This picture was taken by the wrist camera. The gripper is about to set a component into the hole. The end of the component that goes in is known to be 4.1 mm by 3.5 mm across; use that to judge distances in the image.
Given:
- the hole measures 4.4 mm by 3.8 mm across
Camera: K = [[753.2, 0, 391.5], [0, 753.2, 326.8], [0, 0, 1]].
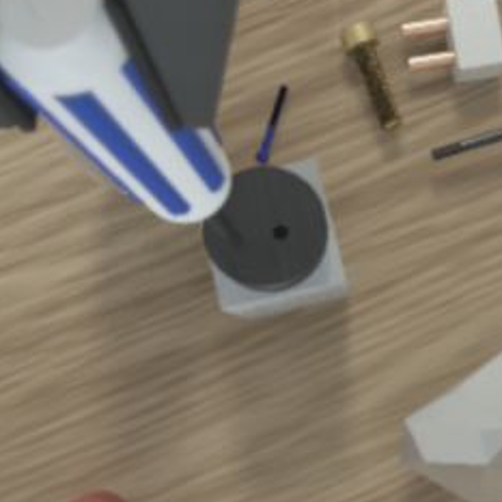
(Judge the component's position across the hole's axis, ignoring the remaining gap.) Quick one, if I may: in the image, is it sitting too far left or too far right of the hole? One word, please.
left
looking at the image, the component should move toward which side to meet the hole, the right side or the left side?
the right side
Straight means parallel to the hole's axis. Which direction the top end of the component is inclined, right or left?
It is inclined to the left.
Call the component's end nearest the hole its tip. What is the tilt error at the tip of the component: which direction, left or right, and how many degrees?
Right, 3°
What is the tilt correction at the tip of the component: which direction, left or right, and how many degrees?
Left, 3°
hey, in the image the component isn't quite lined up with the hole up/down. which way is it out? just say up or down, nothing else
down
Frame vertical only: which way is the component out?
Toward the bottom
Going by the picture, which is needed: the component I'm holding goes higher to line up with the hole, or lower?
higher
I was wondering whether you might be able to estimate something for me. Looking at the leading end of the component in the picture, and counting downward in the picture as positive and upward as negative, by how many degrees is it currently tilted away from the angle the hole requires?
+6°
